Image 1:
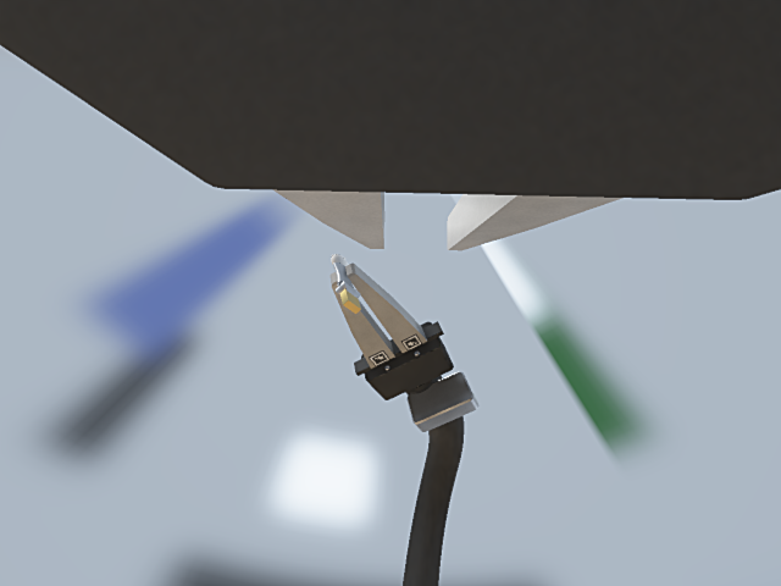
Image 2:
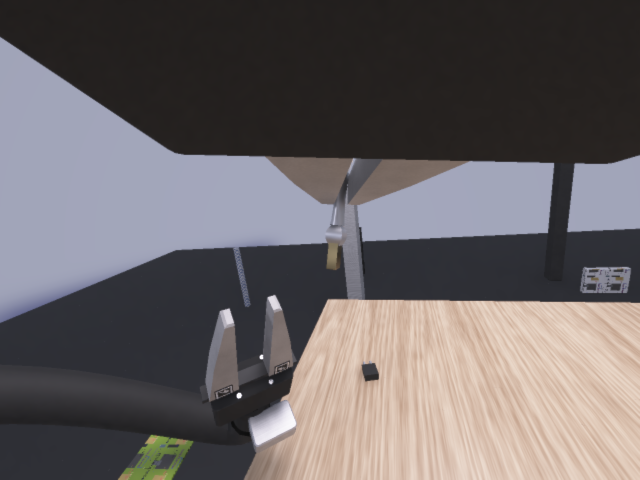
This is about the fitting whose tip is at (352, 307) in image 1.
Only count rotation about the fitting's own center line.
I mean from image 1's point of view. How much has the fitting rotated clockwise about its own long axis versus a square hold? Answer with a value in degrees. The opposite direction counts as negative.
-16
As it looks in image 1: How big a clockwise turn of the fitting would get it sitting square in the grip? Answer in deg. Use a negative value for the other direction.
+16
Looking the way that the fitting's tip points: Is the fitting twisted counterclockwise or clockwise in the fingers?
clockwise
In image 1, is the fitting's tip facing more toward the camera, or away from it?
toward
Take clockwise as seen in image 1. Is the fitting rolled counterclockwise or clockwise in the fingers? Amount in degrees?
16° counterclockwise
